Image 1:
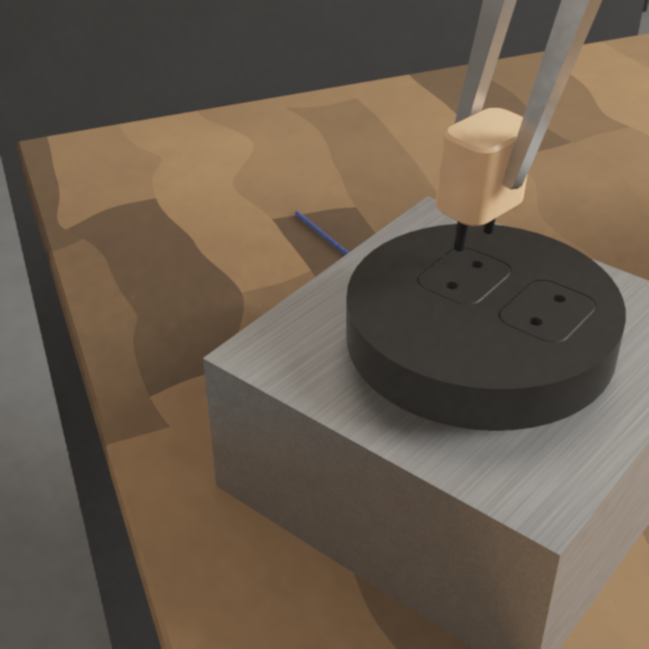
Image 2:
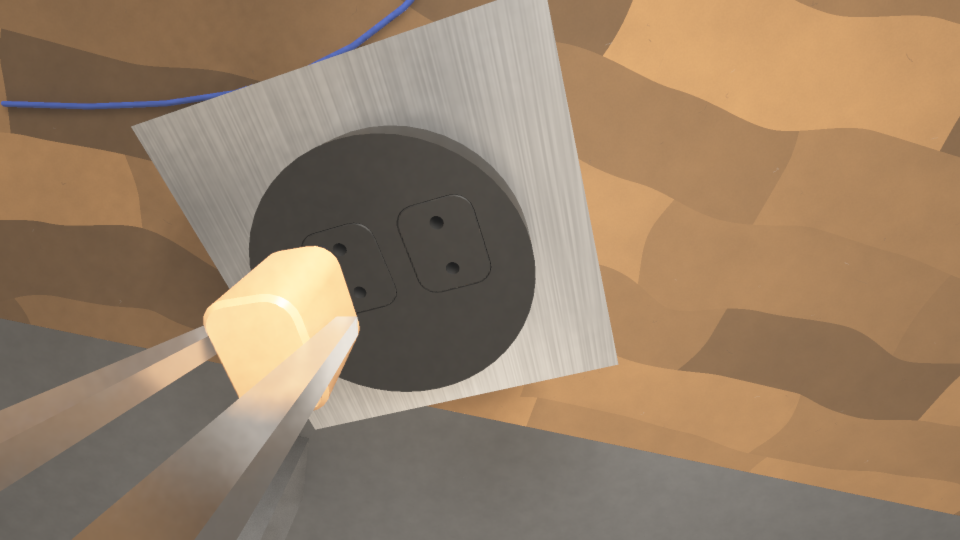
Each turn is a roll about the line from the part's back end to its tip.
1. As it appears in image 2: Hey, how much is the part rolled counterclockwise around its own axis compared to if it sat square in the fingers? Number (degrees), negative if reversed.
10
